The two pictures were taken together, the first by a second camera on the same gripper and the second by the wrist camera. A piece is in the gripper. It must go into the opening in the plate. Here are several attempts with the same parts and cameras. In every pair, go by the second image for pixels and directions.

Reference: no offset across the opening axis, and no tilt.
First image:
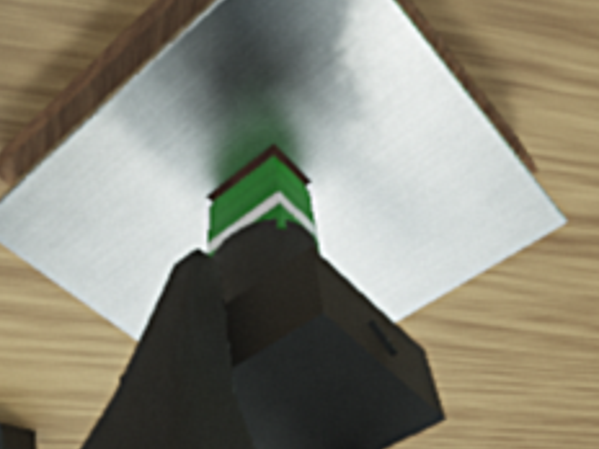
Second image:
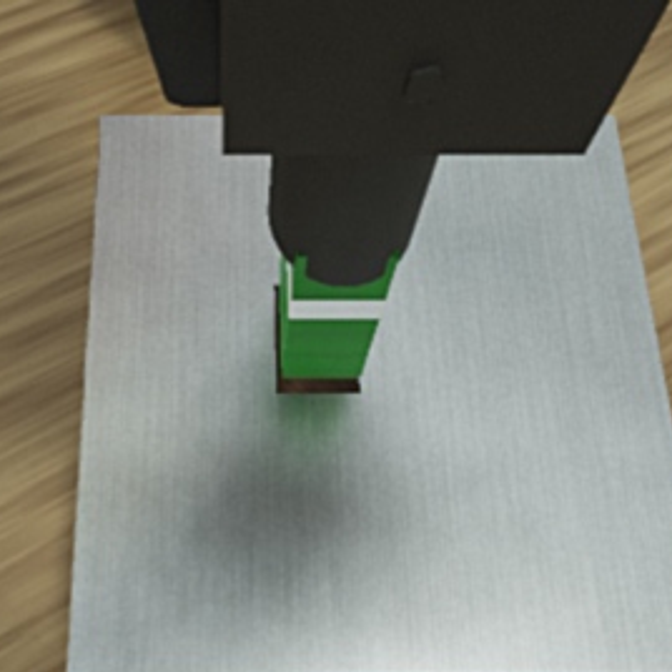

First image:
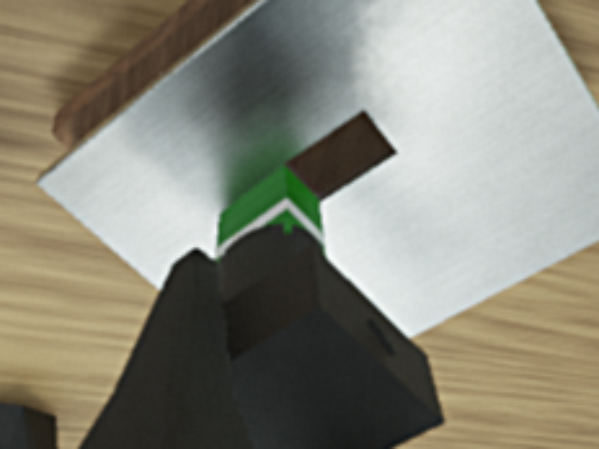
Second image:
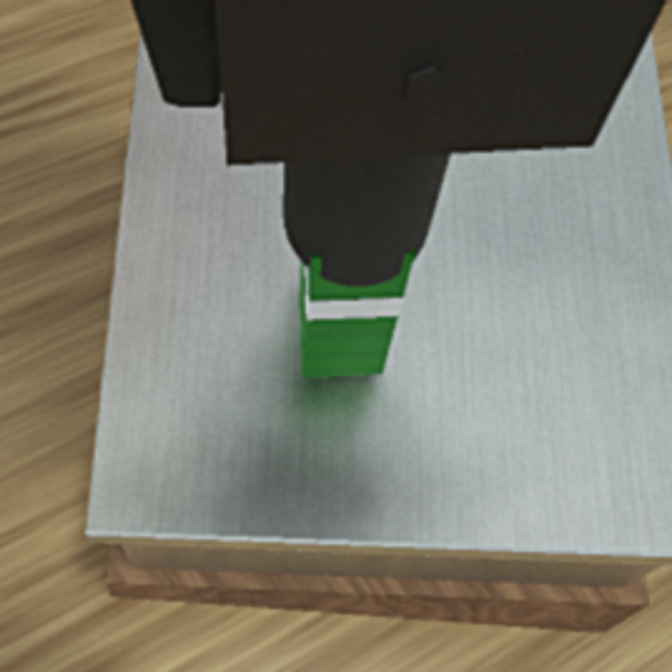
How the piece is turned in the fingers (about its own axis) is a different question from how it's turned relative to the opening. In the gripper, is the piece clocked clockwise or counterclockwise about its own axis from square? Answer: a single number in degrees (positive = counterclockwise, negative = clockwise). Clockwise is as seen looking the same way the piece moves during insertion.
0

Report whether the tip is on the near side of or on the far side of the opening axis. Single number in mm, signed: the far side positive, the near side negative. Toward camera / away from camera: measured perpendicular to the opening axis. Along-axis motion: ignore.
-18.4

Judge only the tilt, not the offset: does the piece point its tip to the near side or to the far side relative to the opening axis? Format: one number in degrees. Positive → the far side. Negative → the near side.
1
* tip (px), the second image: [339, 325]
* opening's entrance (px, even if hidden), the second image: [341, 227]
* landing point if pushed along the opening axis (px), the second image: [339, 326]
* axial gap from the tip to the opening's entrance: 0.4 mm
